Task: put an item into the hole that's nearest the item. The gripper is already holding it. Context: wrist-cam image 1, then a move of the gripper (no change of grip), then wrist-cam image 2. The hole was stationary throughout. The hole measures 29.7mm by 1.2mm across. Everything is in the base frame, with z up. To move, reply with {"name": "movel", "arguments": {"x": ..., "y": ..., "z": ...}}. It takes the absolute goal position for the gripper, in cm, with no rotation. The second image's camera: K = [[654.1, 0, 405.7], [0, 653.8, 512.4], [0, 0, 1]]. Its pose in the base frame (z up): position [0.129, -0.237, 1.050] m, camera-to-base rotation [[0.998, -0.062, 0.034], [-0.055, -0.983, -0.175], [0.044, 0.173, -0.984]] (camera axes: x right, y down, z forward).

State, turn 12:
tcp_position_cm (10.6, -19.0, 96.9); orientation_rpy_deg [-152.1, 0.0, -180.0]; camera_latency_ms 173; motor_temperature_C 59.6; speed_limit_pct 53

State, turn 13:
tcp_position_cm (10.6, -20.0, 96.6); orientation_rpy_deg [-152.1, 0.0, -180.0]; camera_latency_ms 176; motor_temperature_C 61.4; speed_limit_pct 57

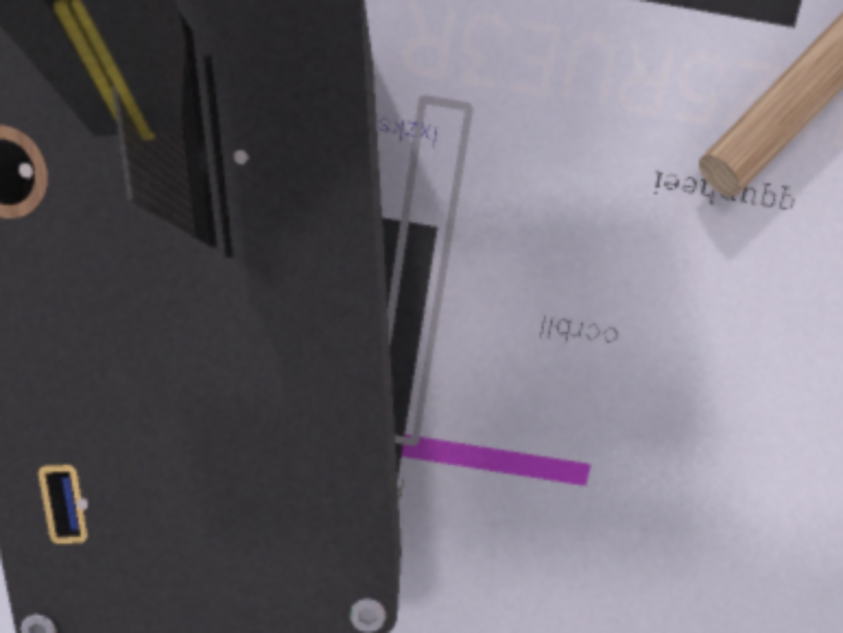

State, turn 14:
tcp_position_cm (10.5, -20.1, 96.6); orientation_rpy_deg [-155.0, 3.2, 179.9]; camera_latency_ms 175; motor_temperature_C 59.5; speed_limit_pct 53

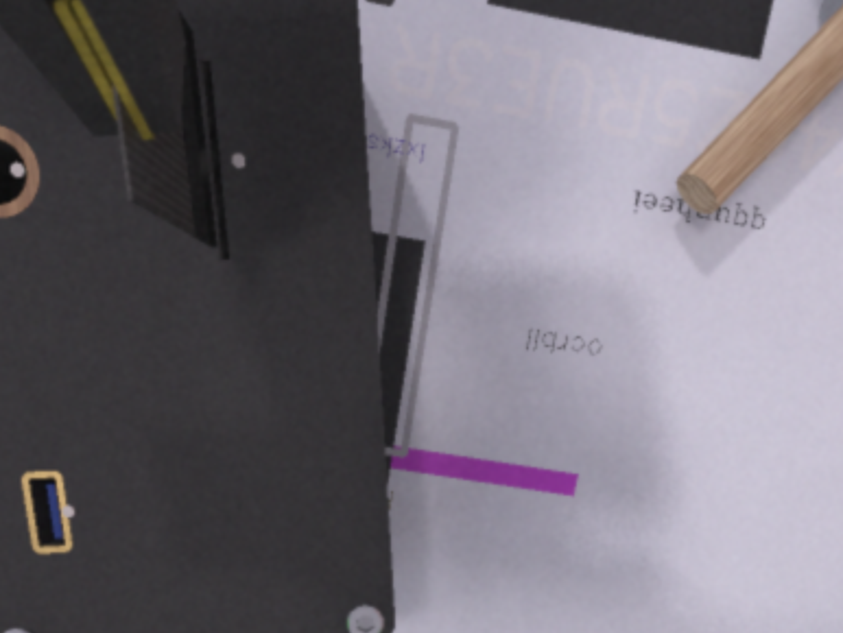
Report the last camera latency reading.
175 ms
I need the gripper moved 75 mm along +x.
{"name": "movel", "arguments": {"x": 18.0, "y": -20.1, "z": 96.6}}
